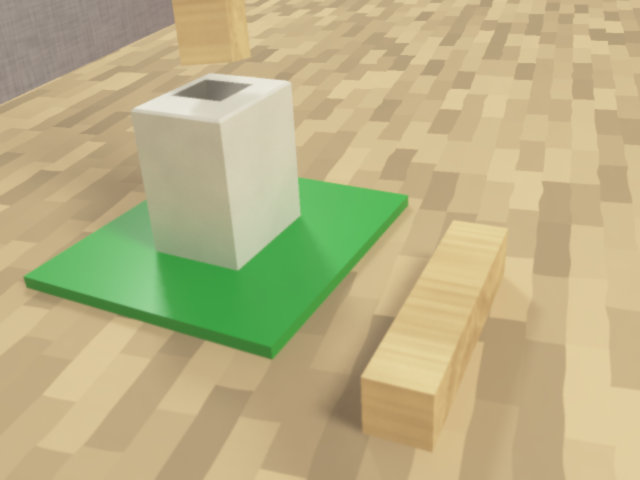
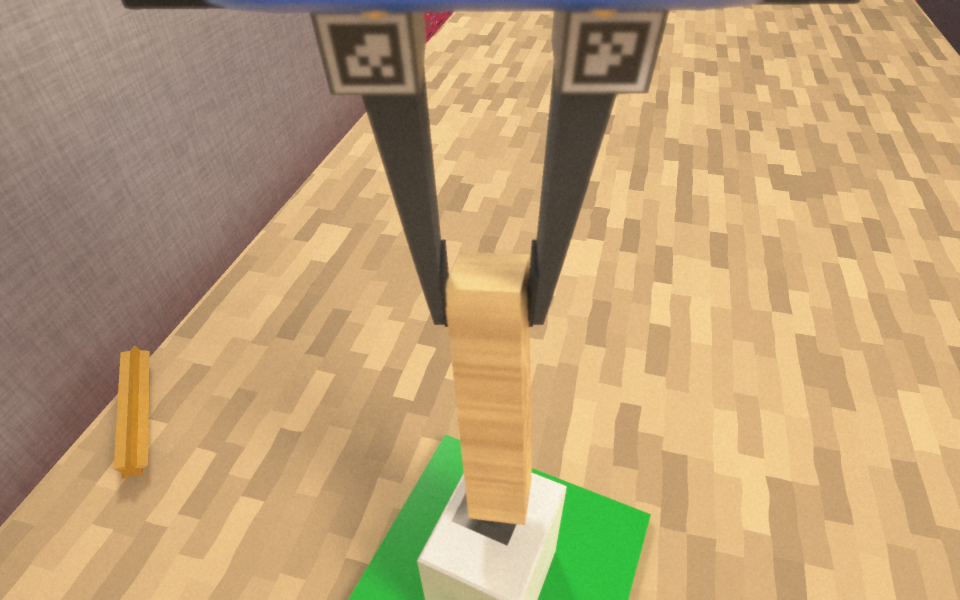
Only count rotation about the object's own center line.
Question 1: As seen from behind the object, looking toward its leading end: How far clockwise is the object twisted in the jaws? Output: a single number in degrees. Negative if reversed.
+10
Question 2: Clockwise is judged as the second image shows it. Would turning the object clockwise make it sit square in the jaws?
No
